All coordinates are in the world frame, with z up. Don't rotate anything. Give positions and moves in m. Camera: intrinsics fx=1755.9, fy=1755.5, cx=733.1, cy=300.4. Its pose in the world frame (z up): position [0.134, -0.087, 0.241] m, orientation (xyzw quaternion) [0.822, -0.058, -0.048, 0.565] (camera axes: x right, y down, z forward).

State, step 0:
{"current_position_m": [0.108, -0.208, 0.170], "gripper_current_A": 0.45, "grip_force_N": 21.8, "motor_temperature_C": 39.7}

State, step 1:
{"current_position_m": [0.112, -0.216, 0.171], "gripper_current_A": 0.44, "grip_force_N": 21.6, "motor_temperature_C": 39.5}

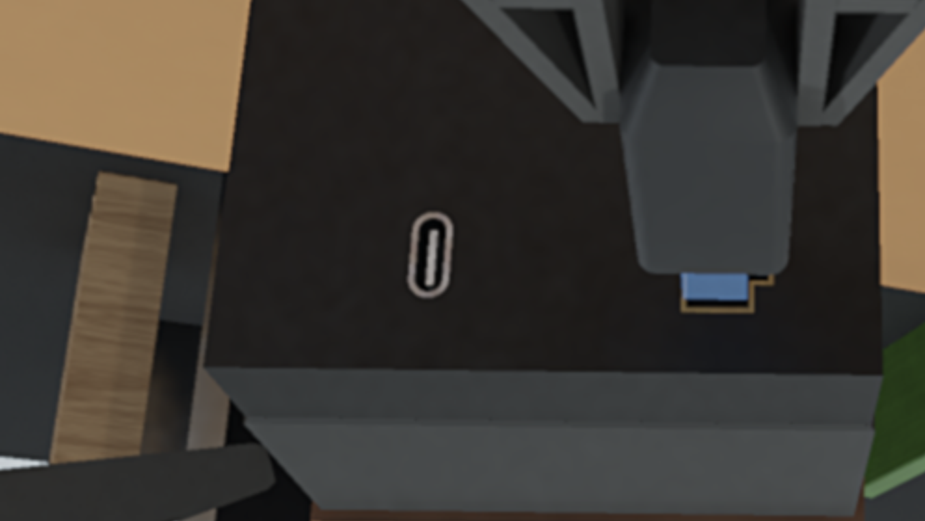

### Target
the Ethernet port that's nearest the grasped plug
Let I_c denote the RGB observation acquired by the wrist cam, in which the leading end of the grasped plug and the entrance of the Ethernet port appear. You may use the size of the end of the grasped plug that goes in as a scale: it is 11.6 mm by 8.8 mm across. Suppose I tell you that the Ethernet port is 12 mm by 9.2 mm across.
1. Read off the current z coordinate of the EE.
0.171 m
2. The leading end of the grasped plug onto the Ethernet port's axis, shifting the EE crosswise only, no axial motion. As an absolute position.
[0.112, -0.216, 0.167]
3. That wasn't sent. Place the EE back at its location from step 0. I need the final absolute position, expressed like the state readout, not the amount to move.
[0.108, -0.208, 0.170]
